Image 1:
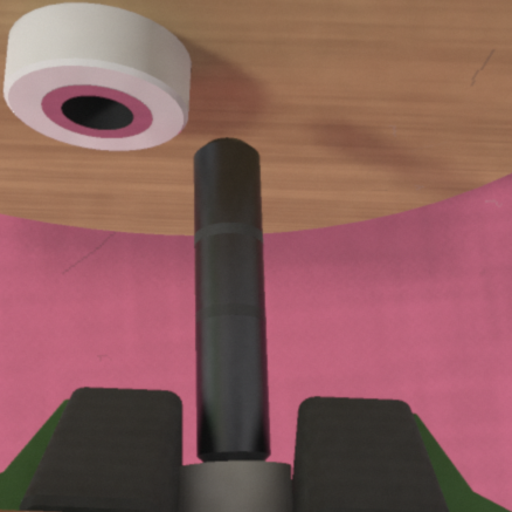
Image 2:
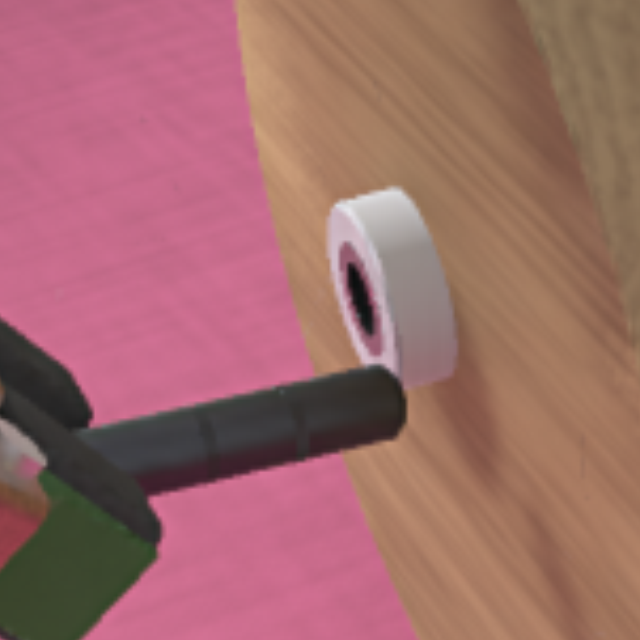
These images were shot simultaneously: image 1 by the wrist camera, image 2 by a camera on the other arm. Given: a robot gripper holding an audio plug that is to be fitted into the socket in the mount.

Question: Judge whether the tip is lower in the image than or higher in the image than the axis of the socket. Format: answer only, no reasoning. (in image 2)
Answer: lower
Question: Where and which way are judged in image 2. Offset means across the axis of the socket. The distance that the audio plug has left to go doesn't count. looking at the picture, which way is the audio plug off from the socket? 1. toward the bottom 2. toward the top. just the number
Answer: 1
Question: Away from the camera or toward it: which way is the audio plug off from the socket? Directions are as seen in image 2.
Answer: toward
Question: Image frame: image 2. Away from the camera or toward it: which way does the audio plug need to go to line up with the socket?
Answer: away
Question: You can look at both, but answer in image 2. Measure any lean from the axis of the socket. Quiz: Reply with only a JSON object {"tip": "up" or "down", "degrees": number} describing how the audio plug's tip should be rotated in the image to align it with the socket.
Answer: {"tip": "up", "degrees": 3.2}
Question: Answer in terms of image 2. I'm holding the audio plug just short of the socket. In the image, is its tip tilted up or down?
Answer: Down
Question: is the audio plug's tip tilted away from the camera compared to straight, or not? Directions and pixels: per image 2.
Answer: yes
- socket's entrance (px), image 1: (97, 113)
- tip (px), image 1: (226, 150)
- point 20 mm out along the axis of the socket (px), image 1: (81, 327)
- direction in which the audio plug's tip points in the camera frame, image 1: [-0.02, -0.97, 0.25]
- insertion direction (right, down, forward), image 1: [0.04, -0.99, 0.15]
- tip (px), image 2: (396, 398)
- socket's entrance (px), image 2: (361, 299)
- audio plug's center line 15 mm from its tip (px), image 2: (223, 438)
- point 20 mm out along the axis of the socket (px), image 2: (132, 363)
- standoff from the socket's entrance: 1.7 mm
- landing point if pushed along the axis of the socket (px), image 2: (415, 393)
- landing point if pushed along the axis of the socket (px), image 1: (227, 133)
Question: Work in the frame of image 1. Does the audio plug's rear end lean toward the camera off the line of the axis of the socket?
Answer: yes
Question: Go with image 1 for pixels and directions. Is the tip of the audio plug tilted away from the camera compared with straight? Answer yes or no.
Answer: yes
